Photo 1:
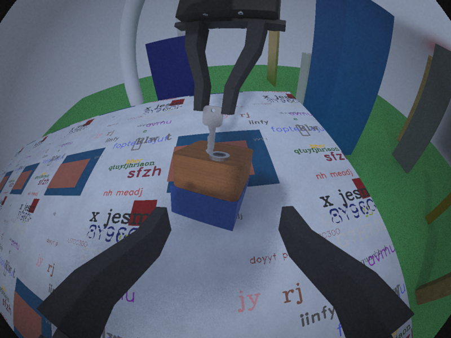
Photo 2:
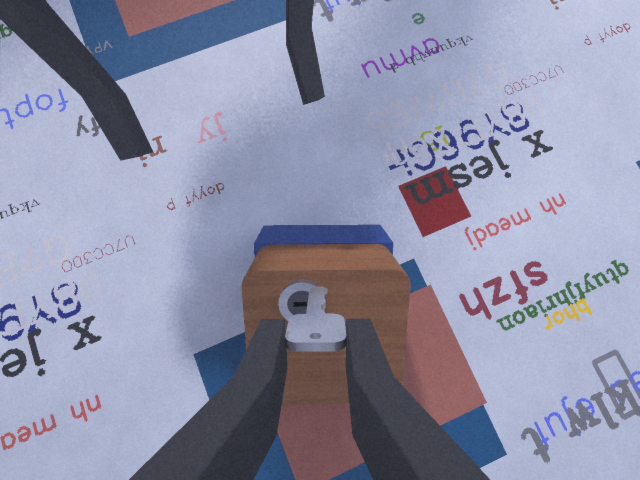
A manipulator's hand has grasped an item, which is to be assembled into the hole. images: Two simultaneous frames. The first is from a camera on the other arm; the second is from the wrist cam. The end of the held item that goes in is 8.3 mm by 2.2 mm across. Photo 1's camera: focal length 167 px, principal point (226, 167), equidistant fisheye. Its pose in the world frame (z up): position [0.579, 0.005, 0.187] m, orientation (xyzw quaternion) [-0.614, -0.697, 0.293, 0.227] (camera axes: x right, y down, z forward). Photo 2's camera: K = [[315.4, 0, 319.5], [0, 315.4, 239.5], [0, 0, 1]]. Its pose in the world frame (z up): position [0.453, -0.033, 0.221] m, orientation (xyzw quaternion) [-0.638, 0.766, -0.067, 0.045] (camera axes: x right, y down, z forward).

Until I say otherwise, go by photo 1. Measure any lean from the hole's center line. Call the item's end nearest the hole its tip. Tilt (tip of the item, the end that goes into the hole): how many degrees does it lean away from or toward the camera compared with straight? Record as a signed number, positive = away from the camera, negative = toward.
4°
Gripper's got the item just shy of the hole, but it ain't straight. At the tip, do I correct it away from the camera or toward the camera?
Toward
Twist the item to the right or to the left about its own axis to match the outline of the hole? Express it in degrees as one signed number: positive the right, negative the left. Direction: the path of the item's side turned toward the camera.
-1
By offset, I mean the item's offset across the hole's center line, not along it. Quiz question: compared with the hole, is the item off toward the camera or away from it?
Toward it
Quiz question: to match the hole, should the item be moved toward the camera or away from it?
Away from it
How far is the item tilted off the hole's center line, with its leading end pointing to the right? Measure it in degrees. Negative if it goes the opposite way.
-1
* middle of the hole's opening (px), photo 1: (219, 154)
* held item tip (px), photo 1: (209, 153)
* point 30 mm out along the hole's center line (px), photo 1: (221, 126)
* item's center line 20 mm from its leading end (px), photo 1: (210, 135)
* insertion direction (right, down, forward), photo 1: [-0.10, 0.92, 0.38]
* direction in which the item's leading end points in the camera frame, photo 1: [-0.12, 0.89, 0.44]
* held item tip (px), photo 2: (318, 288)
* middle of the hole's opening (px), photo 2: (302, 304)
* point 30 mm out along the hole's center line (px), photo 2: (299, 340)
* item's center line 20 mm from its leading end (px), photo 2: (317, 306)
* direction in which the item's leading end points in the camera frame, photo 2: [0.02, -0.22, 0.97]
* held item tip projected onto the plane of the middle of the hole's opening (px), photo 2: (318, 286)
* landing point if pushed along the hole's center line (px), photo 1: (209, 155)
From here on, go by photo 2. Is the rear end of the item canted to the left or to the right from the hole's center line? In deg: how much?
left, 2°
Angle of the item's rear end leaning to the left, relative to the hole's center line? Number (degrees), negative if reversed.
2
